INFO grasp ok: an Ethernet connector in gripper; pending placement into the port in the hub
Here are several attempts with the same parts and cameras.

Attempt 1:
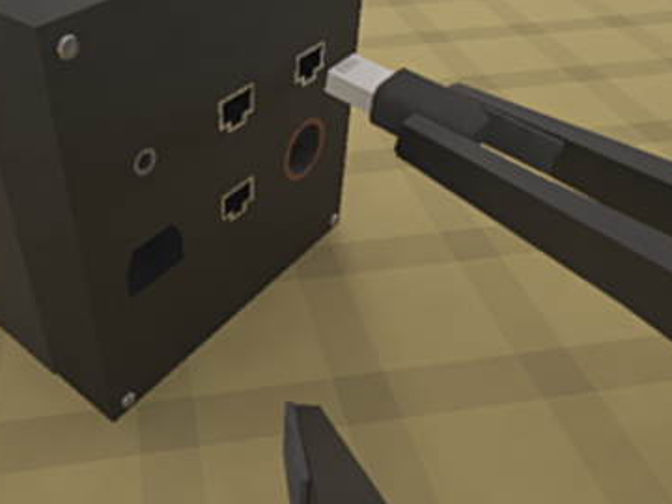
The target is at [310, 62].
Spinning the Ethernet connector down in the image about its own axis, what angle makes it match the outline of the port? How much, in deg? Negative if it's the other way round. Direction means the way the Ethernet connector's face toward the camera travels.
-5
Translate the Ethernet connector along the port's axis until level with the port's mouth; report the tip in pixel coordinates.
[310, 62]
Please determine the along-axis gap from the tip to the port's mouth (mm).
10

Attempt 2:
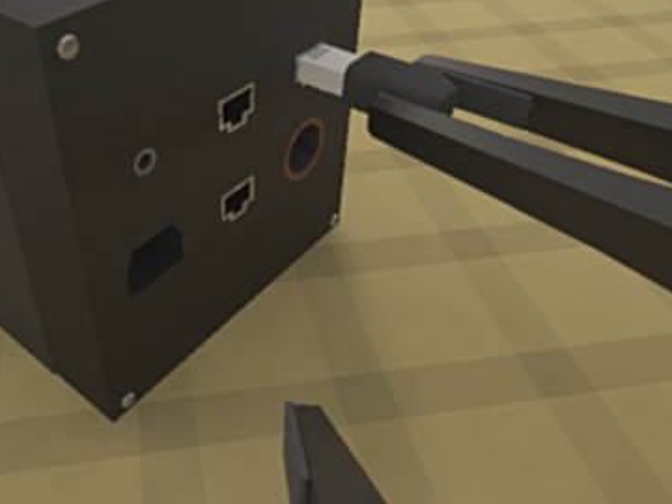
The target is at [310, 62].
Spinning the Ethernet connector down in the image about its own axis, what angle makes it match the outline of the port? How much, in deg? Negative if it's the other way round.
0
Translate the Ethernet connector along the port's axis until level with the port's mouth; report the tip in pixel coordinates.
[310, 61]
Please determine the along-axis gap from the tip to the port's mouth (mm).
0

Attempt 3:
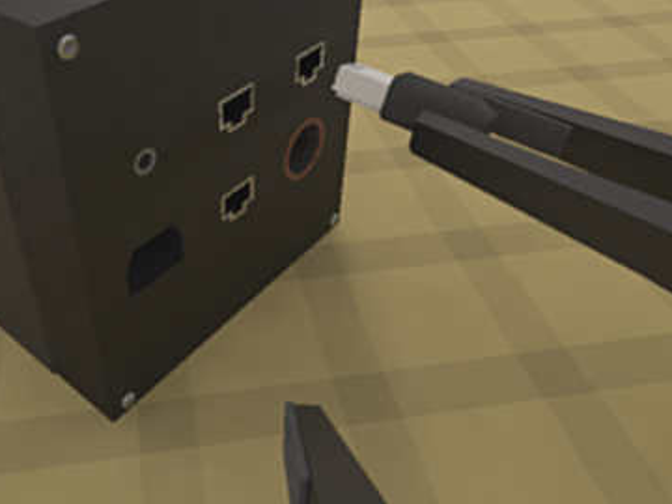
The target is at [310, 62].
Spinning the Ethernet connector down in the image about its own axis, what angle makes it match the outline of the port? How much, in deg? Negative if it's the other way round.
19
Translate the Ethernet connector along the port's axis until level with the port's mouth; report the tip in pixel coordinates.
[316, 65]
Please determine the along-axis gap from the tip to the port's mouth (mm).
9

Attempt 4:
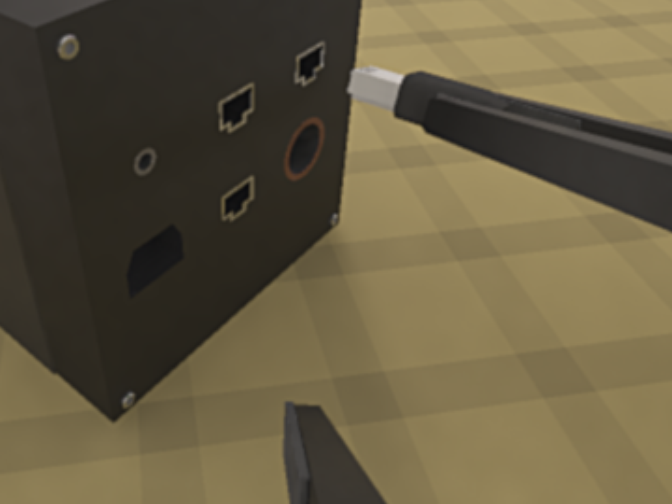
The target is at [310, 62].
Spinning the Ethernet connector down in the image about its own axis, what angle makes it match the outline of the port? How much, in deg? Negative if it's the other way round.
17
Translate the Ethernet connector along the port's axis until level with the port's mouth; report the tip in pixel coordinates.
[331, 69]
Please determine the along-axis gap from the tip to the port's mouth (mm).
9

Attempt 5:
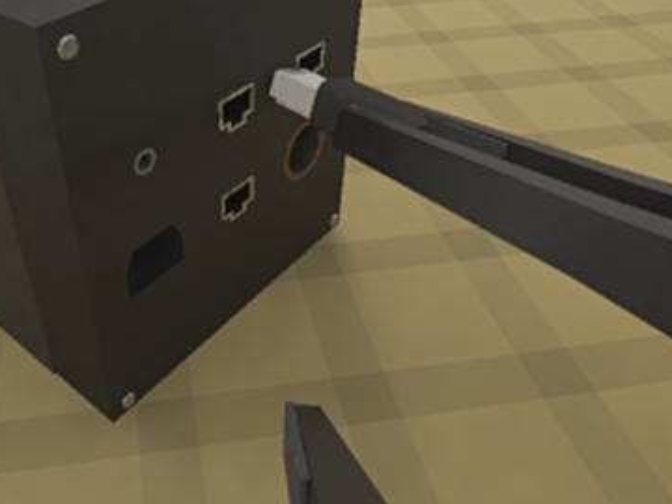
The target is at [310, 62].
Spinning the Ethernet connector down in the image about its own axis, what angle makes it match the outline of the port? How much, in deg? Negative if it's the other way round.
18
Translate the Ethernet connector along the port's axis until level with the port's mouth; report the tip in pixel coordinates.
[280, 79]
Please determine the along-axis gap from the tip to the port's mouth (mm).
2

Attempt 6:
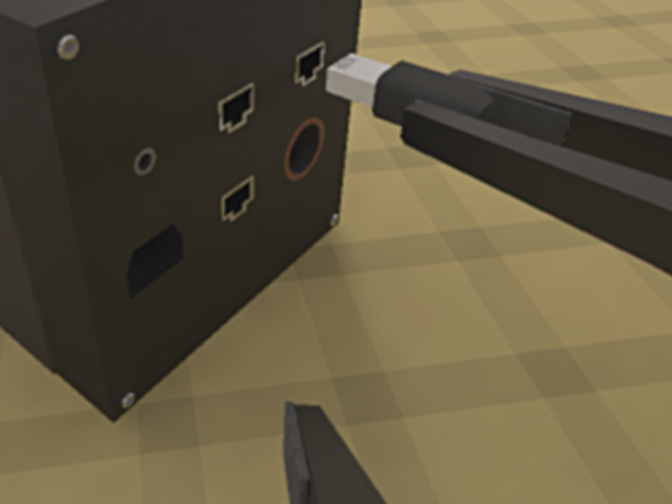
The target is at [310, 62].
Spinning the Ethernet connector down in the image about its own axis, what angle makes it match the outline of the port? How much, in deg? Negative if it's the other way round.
0
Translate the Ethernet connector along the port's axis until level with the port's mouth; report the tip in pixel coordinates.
[310, 62]
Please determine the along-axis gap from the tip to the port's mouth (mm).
9

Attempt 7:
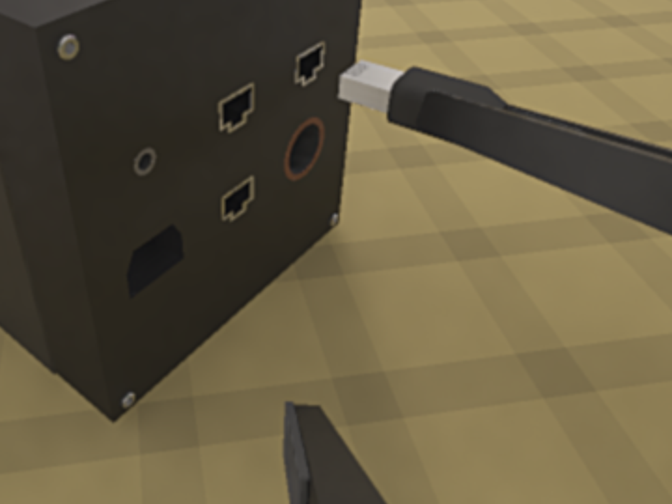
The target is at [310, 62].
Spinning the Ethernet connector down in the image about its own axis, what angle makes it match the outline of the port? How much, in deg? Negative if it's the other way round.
0
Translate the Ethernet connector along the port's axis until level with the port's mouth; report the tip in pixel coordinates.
[315, 66]
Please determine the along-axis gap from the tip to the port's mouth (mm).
12

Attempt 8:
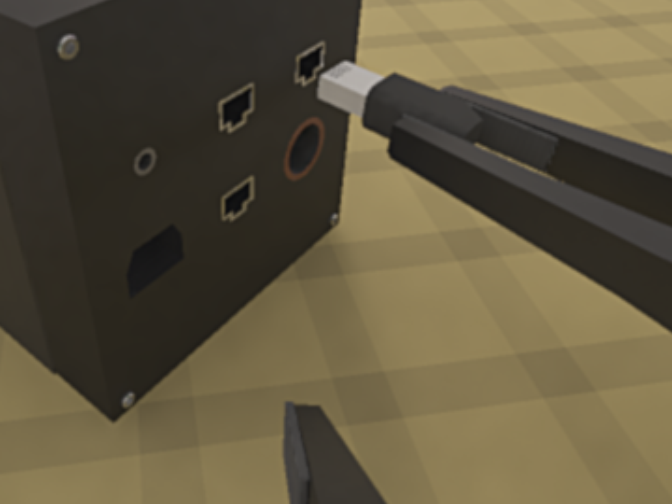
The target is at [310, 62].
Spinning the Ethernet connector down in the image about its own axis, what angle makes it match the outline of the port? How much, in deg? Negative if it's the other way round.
0
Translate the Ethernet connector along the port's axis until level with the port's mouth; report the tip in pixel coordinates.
[304, 69]
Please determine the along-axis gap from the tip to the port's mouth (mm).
9
